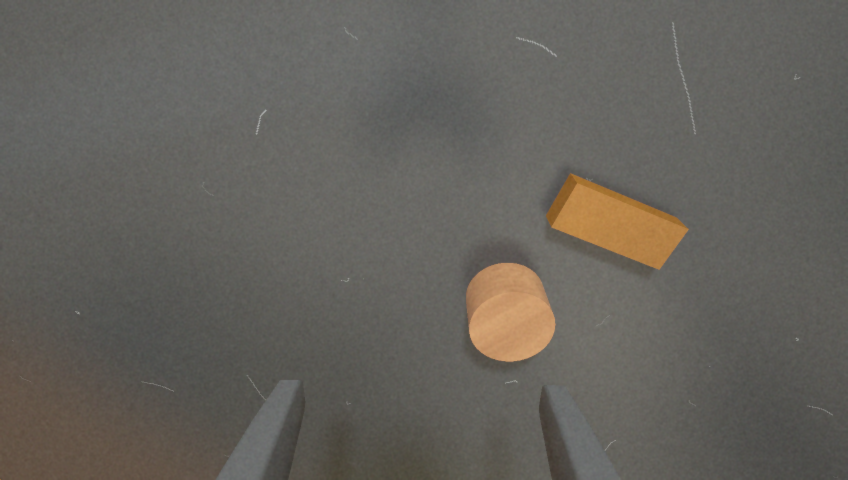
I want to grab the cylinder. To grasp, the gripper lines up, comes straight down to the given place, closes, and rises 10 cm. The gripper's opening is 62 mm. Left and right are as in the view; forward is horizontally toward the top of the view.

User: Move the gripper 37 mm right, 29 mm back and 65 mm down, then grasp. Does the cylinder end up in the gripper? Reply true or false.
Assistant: false

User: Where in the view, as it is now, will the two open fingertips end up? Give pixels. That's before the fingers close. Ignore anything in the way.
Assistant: (440, 329) and (595, 332)

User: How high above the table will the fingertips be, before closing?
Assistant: 31 mm
